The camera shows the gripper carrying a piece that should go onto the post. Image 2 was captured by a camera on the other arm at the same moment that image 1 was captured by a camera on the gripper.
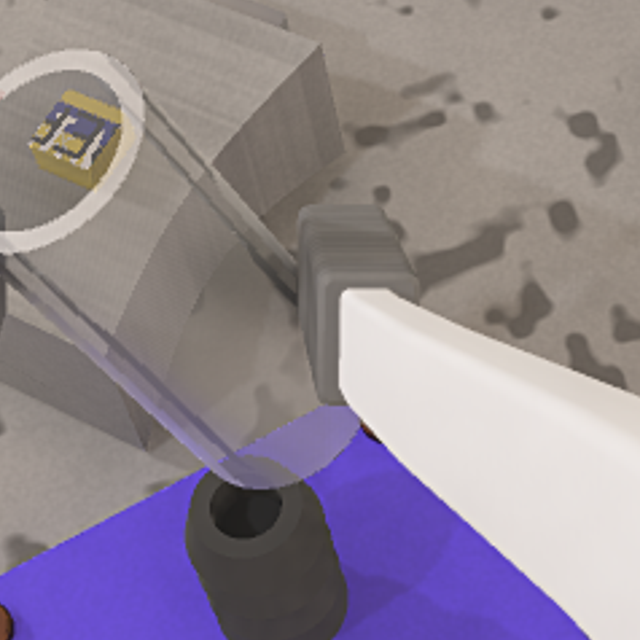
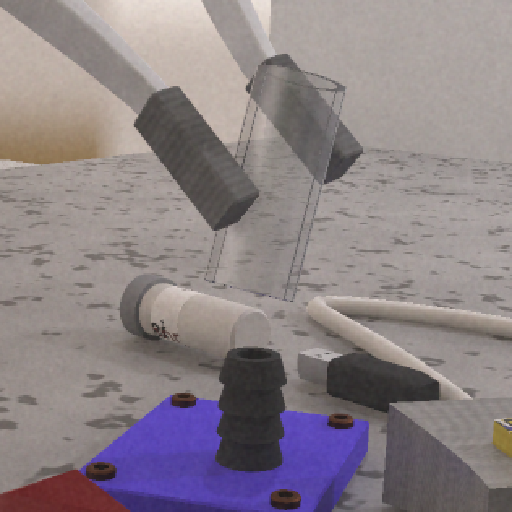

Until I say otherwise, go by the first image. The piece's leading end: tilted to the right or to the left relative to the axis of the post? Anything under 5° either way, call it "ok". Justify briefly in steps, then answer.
Leading end at (282, 398)
30 mm back along its center line: (118, 230)
If it were straight, that would be at (223, 213)
The difference has a component of 104.7 px to the left
At about 12.75 px/mm, that's 104.7 / 12.75 = 8.2 mm
Its rear end leans asin(8.2 / 30) = 16° that way, so its leading end points to the right
=> Right
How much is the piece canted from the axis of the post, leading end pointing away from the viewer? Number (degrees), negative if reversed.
-5
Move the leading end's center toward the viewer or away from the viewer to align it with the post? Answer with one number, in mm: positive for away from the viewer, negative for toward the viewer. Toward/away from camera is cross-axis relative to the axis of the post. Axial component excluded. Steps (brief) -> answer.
The first image: leading end at (282, 398), post at (245, 505)
The second image: leading end at (248, 291), post at (253, 354)
Let g be the gap along the axis, d the offset away from the first image's camera, and s the offset to the right in the first image
s ≈ 6.4 mm
In the first image it looks 7.7 mm out along the axis: 0.47 g + 0.88 d - 0.03 s = 7.7
In the second image it looks 12.1 mm out along the axis: 0.96 g - 0.12 d - 0.25 s = 12.1
Solving: g = 14.4 mm, d = 1.3 mm
=> -1.3
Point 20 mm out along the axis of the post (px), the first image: (207, 404)
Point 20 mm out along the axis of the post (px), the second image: (258, 256)
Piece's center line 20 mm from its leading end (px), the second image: (273, 190)
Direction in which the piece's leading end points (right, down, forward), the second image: [-0.24, 0.97, 0.00]
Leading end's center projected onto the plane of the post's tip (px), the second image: (245, 363)
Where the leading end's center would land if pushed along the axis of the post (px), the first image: (305, 471)
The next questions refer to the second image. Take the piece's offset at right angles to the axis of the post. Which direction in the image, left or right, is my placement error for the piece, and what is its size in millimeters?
Left, 1.6 mm
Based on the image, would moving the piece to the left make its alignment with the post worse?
Yes
